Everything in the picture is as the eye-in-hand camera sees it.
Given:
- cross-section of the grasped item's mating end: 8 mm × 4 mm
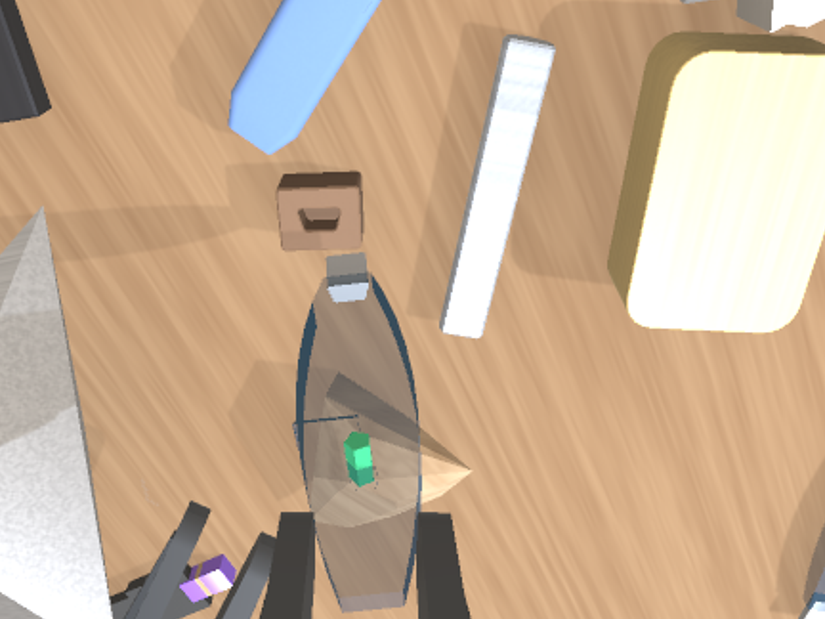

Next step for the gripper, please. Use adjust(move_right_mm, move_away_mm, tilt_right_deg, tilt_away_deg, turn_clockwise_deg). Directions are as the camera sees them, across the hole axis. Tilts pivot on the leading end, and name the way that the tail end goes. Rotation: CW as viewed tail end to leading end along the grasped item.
adjust(-7.2, -4.2, -9, -14, 3)

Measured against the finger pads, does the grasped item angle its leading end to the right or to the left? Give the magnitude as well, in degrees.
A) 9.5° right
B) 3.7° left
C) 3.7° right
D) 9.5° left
B
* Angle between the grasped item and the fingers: 16.9°
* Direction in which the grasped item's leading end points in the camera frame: [-0.06, -0.77, 0.64]
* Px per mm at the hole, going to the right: 4.9
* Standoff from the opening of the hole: 0.0086 m
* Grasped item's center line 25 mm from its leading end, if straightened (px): [338, 312]
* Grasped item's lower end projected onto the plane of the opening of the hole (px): [348, 247]
